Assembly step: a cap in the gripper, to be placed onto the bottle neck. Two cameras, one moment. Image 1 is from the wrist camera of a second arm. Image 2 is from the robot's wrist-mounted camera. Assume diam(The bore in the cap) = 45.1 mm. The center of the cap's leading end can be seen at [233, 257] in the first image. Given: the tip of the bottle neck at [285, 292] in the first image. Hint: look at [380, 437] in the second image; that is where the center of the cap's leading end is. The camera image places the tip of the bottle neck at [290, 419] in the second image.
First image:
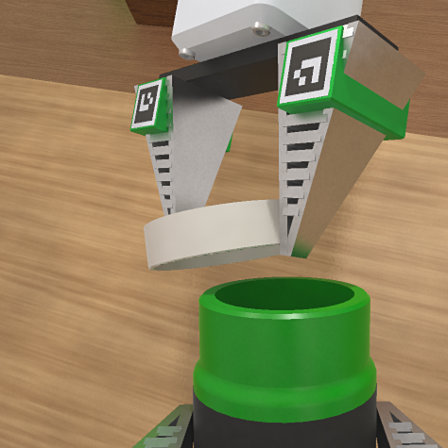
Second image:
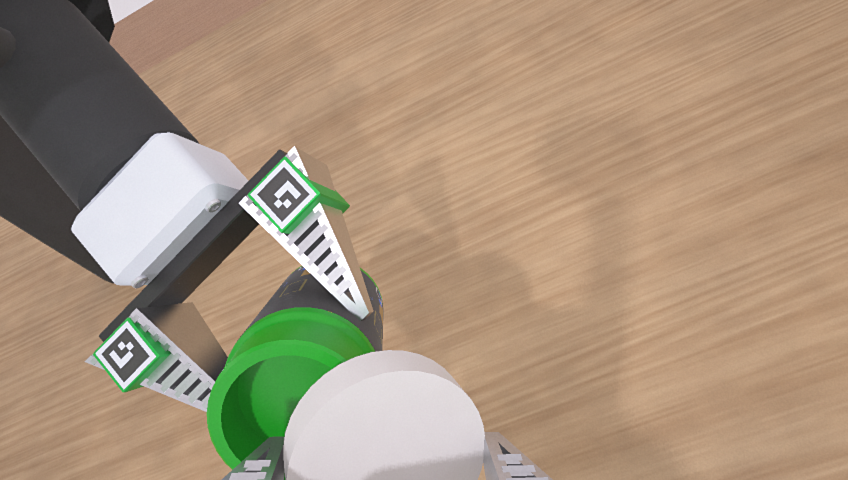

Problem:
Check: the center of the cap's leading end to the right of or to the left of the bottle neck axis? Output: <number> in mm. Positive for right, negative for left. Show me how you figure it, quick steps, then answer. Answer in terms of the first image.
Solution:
Leading end at [233, 257], bottle neck at [285, 292]
Gap along the axis ≈ 6.3 mm
Pushed straight on, it lands at [233, 278]
Its miss has a component of 51.0 px left
Scale that way ≈ 3.64 px/mm
Offset = 51.0 / 3.64 = 14.0 mm
So: -14.0
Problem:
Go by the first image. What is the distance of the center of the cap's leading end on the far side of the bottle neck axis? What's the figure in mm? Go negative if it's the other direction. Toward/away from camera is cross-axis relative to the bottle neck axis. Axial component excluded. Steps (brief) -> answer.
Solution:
The first image: leading end at [233, 257], bottle neck at [285, 292]
The second image: leading end at [380, 437], bottle neck at [290, 419]
Let g be the gap along the axis, d the offset away from the first image's camera, and s the offset to the right in the first image
s ≈ -14.0 mm
In the first image it looks 10.2 mm out along the axis: 0.98 g + 0.22 d + 0.01 s = 10.2
In the second image it looks 22.9 mm across the axis (right is positive): 0.93 d - 0.37 s = 22.9
Solving: g = 6.3 mm, d = 19.1 mm
So: 19.1
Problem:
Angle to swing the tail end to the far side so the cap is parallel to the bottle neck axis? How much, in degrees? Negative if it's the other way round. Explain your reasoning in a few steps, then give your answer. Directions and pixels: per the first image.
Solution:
If it were straight, the cap would be seen about 81° from end-on
It's seen about 94° from end-on
Its tail end leans 94 - 81 = 13° to the far side, so its leading end points to the near side
So: -13
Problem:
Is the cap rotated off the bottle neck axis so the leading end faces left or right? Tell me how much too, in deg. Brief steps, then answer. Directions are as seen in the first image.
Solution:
Leading end at [233, 257]
10 mm back along its center line: [228, 224]
If it were straight, that would be at [233, 223]
The difference has a component of 4.9 px left
At about 3.43 px/mm, that's 4.9 / 3.43 = 1.4 mm
Its tail end leans asin(1.4 / 10) = 8° that way, so its leading end points right
So: Right, 8 degrees
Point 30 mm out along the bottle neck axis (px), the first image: [284, 175]
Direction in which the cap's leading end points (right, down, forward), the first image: [0.16, 0.98, -0.13]
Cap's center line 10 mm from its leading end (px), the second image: [390, 461]
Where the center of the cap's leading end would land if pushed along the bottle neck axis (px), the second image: [380, 424]
